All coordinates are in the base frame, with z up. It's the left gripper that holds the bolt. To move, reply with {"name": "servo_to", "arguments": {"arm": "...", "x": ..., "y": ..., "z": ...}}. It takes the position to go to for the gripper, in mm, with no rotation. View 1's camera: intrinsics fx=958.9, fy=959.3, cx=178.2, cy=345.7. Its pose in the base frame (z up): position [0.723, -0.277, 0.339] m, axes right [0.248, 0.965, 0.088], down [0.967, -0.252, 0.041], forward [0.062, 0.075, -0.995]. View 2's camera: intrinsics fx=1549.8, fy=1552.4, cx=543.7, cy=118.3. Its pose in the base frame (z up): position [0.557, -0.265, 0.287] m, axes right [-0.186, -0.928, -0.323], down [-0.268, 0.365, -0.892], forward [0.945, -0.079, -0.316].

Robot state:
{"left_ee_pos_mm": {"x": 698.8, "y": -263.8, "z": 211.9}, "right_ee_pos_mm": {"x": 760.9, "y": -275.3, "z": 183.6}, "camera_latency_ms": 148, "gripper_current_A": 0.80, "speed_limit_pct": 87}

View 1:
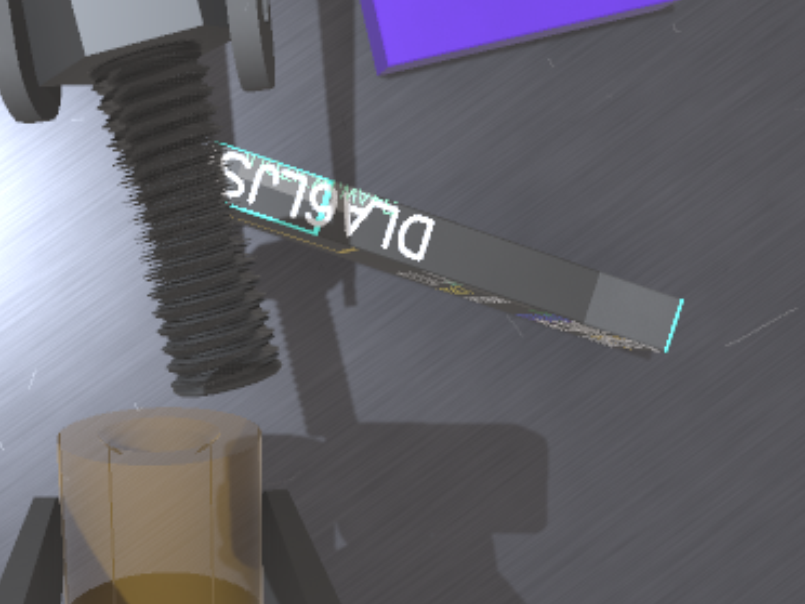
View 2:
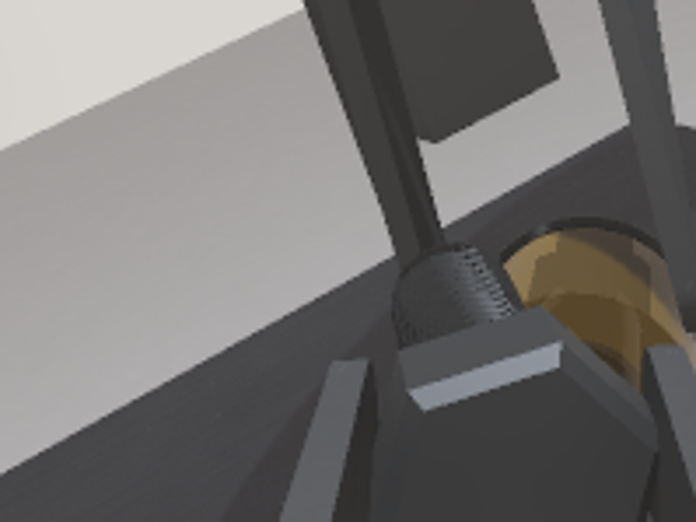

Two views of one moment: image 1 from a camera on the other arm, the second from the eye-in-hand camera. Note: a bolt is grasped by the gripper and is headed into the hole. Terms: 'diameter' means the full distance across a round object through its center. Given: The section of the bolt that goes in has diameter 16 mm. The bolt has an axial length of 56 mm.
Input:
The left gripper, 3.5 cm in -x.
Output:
{"name": "servo_to", "arguments": {"arm": "left", "x": 663.8, "y": -263.8, "z": 211.9}}
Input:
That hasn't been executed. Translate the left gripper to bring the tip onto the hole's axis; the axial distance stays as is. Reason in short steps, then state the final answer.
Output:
Now at {"x": 698.8, "y": -263.8, "z": 211.9}
Move by {"x": -5.2, "y": -7.2, "z": -23.5}
x: 698.8 - 5.2 = 693.6
y: -263.8 - 7.2 = -271.0
z: 211.9 - 23.5 = 188.4
Final answer: {"name": "servo_to", "arguments": {"arm": "left", "x": 693.6, "y": -271.0, "z": 188.4}}
